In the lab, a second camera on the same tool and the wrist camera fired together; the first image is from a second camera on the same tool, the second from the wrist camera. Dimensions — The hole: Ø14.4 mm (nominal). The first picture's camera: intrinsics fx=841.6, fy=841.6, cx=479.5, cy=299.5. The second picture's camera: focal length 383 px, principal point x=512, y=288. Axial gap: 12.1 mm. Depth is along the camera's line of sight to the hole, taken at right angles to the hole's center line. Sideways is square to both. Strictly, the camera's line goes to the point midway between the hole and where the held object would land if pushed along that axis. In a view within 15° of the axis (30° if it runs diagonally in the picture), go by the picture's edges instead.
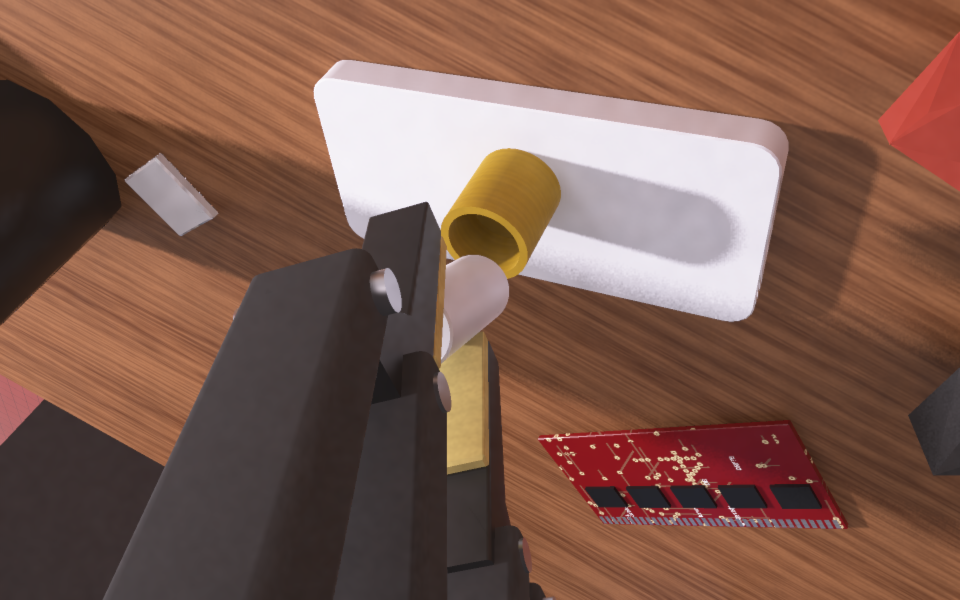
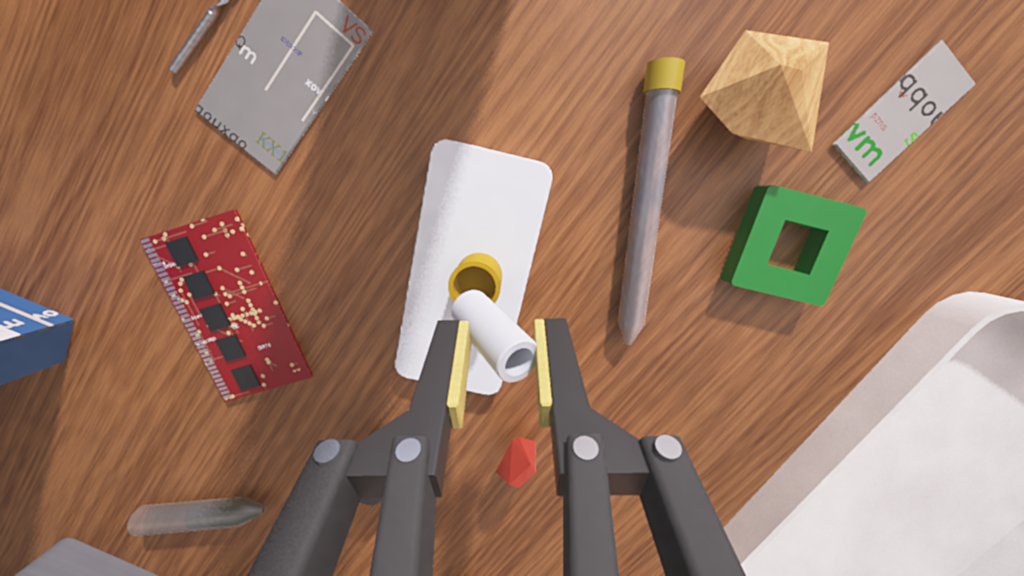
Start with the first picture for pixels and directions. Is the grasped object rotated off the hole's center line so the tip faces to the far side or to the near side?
Far side

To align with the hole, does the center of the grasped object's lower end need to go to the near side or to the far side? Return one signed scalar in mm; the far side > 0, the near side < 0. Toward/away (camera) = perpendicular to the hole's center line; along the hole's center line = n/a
+2.4

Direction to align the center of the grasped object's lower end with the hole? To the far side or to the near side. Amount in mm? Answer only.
Far side, 2.4 mm

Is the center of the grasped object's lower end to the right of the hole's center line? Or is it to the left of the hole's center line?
Right

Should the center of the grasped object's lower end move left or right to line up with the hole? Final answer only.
Left
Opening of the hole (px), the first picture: x=483, y=244
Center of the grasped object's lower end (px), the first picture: x=475, y=289
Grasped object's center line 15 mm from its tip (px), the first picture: x=446, y=308
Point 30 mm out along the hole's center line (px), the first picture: x=412, y=360
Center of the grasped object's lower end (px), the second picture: x=470, y=308
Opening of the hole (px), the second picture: x=474, y=287
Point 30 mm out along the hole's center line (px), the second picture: x=462, y=315
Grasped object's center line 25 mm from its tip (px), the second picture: x=510, y=352
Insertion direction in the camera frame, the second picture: [0.01, -0.24, 0.97]
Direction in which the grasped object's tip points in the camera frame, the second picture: [-0.49, -0.40, 0.77]
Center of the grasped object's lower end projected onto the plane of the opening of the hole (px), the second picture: x=474, y=298
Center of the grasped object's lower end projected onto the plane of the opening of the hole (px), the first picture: x=501, y=245

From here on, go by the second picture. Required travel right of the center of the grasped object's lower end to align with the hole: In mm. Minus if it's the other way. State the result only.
-1.4

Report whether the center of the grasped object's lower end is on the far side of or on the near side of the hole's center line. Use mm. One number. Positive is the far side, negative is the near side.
+3.5
